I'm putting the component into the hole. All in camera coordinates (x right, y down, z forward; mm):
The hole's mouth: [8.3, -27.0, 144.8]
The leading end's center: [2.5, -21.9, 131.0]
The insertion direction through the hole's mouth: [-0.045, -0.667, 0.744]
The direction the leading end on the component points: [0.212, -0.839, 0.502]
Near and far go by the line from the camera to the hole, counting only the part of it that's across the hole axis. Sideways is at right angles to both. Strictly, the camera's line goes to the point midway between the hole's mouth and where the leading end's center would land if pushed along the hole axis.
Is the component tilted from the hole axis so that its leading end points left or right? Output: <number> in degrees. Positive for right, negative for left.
17
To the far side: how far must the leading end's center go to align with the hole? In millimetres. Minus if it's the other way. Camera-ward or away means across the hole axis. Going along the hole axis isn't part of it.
6
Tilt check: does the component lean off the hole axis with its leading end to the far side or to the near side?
Near side
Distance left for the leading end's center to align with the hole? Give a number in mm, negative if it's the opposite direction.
-6
